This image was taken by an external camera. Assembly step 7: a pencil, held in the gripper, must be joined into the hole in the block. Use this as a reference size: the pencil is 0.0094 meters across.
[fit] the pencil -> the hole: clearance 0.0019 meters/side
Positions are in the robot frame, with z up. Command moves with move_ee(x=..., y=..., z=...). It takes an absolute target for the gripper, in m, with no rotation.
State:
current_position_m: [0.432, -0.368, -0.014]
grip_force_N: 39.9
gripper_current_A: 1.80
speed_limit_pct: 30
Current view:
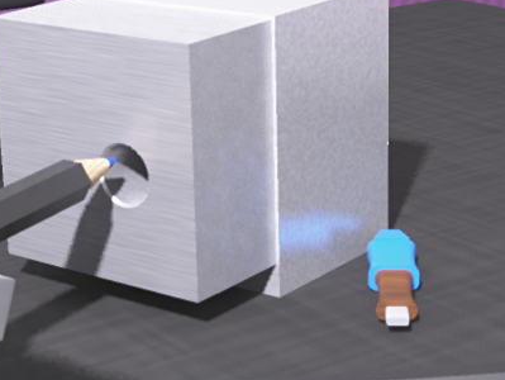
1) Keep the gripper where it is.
move_ee(x=0.432, y=-0.368, z=-0.014)
